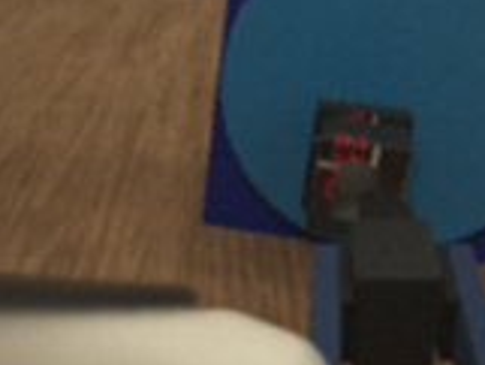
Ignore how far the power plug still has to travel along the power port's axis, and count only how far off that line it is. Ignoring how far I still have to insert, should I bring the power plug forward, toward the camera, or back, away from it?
I should bring it back.
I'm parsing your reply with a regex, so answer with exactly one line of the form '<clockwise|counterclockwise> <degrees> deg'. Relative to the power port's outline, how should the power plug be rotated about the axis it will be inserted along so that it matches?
clockwise 8.5 deg
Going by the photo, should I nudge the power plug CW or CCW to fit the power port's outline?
Nudge it 8.5° CW.
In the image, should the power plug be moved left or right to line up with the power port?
Left
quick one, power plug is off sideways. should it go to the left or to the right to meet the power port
to the left
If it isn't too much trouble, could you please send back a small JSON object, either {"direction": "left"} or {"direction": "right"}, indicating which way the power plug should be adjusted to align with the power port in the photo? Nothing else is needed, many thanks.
{"direction": "left"}
